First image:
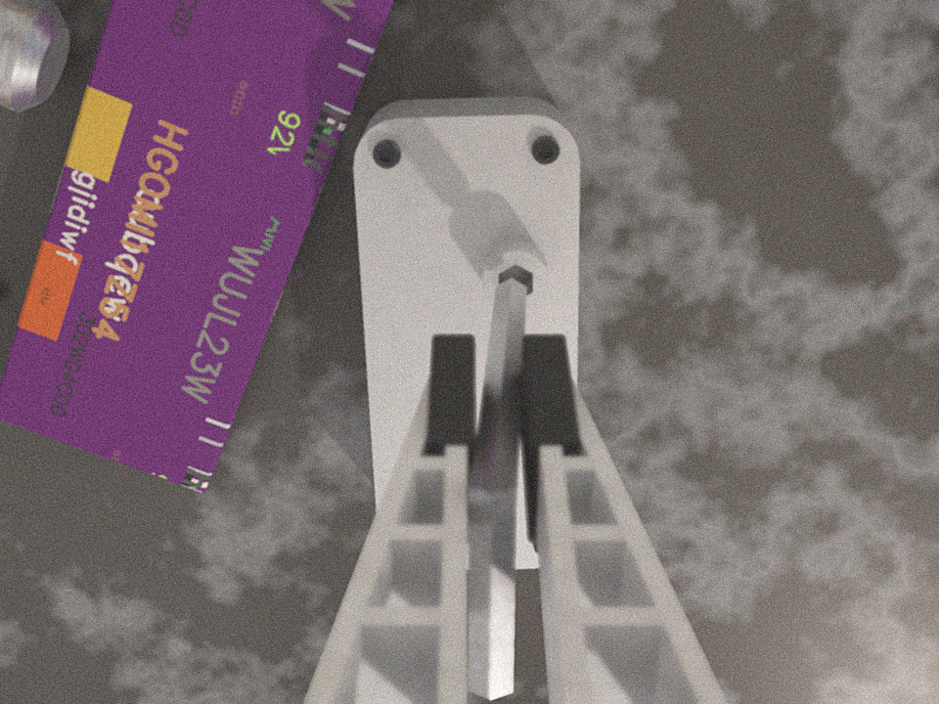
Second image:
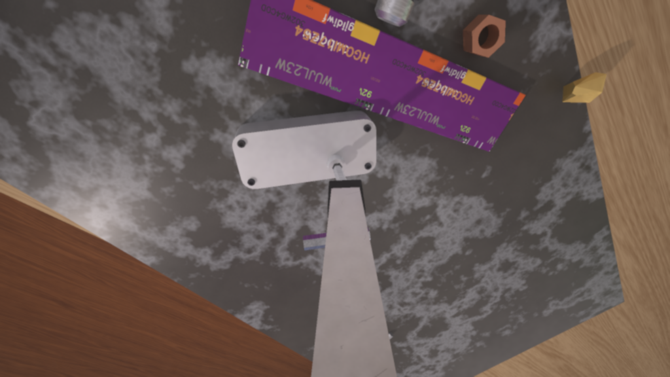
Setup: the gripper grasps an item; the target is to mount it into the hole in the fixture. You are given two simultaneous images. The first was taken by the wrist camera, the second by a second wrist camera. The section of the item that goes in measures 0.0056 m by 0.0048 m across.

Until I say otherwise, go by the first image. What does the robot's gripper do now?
Swing the item's rear end 4° right, pivoting on its tip. Move the item 1 mm right. Then push it straight in.
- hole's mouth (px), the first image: (515,283)
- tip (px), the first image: (511,294)
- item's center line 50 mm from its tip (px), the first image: (498,438)
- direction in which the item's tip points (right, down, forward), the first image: [0.06, -0.38, 0.92]
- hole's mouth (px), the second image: (337,167)
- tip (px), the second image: (337,169)
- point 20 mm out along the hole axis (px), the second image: (343,184)
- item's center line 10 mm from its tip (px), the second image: (340,176)
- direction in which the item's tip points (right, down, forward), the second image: [-0.15, -0.45, 0.88]
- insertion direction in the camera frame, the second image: [-0.16, -0.50, 0.85]
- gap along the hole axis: 4 mm
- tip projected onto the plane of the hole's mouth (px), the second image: (336,166)
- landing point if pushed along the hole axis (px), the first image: (510,286)
